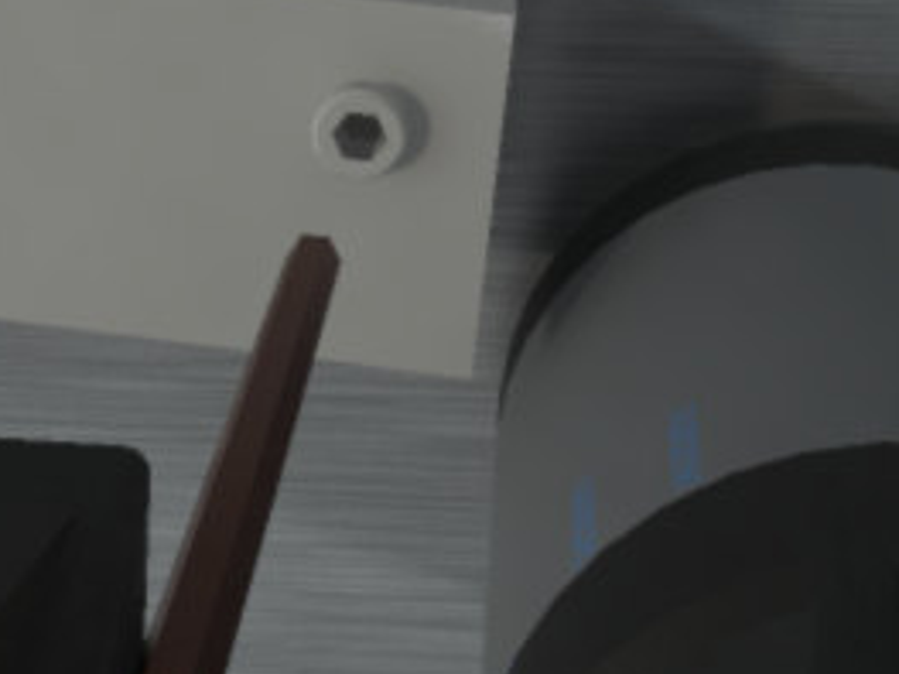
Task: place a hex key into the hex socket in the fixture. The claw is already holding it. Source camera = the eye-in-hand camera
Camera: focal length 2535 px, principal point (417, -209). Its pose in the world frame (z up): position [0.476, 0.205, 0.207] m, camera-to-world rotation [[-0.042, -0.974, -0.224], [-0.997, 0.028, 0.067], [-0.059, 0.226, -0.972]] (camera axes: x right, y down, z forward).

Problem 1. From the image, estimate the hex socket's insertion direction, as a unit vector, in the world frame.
[0.00, 0.00, -1.00]
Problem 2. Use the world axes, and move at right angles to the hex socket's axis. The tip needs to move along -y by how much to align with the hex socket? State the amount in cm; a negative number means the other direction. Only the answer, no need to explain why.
0.09
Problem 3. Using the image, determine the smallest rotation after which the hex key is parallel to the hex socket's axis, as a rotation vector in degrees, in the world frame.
[-1, -9, 0]
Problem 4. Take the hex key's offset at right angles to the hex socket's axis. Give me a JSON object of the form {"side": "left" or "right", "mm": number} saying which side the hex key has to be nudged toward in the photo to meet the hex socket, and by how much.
{"side": "right", "mm": 1.2}
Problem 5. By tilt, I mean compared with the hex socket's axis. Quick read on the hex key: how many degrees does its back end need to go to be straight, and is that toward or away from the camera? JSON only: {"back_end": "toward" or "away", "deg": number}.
{"back_end": "away", "deg": 9}
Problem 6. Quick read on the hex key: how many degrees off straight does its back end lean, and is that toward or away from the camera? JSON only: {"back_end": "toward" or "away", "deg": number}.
{"back_end": "toward", "deg": 9}
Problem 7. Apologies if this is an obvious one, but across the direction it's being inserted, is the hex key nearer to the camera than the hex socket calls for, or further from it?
nearer
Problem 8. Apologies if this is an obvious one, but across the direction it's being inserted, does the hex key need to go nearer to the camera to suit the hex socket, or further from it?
further
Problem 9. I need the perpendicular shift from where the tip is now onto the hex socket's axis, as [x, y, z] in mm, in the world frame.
[-1.0, -0.9, 0.0]
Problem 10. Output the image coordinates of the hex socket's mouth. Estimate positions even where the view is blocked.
(359, 136)
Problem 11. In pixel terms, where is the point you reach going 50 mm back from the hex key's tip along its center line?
(224, 536)
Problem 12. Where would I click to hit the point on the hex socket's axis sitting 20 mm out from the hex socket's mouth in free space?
(335, 242)
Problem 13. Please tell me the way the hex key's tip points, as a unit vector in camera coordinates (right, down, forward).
[0.04, -0.07, 1.00]
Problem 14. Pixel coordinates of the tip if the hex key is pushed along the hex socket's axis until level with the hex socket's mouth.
(346, 124)
